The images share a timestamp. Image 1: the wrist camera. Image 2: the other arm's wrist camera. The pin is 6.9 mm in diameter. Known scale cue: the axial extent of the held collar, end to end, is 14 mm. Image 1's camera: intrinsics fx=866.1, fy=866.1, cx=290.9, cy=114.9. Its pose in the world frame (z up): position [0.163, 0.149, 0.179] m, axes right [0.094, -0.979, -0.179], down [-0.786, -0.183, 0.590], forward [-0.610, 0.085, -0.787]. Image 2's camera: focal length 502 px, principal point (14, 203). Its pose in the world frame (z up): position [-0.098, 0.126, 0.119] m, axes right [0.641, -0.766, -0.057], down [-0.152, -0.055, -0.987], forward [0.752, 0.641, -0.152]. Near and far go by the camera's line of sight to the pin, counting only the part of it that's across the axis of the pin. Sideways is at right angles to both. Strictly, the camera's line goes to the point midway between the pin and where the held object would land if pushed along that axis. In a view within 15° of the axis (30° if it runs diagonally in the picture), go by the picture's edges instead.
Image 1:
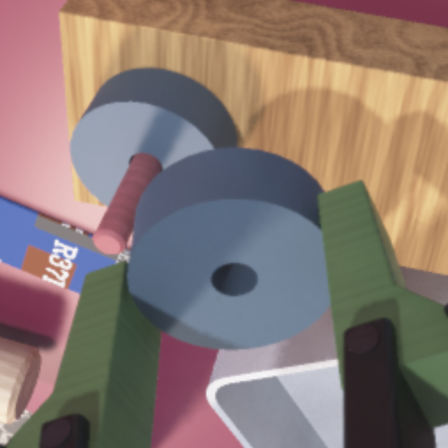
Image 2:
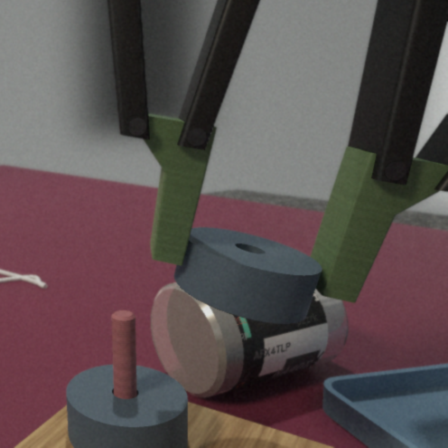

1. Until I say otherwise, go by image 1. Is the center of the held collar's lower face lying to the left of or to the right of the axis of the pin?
right

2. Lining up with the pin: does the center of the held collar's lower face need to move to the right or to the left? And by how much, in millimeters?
21.1 mm left

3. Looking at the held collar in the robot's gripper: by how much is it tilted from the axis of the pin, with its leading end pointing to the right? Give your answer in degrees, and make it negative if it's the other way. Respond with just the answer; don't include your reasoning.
-12

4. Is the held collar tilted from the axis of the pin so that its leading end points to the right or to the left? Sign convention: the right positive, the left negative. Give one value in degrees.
-12

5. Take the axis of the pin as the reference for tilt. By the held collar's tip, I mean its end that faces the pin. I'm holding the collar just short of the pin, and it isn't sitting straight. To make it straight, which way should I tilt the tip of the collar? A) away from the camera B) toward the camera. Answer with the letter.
B

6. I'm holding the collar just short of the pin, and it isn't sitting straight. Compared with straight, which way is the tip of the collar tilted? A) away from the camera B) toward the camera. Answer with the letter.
A

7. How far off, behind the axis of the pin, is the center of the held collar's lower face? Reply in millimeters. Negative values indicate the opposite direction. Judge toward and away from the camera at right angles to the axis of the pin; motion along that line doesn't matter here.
-25.0

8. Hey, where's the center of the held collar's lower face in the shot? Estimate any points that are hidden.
(234, 224)

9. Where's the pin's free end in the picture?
(107, 245)

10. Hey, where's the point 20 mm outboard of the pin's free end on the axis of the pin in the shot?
(70, 321)

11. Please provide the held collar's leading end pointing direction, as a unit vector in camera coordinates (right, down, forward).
[-0.05, -0.58, 0.82]

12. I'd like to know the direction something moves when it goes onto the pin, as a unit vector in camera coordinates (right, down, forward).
[0.18, -0.59, 0.79]

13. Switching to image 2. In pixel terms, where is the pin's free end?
(123, 313)

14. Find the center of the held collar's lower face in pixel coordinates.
(237, 293)

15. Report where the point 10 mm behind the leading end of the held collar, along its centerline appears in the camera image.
(246, 261)

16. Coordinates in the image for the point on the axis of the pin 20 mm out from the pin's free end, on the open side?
(121, 248)

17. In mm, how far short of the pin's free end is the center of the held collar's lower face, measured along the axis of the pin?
5.6 mm

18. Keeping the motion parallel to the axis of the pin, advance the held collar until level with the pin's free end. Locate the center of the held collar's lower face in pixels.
(236, 311)

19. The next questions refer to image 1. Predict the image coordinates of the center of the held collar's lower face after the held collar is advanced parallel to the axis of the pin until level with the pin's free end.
(241, 204)
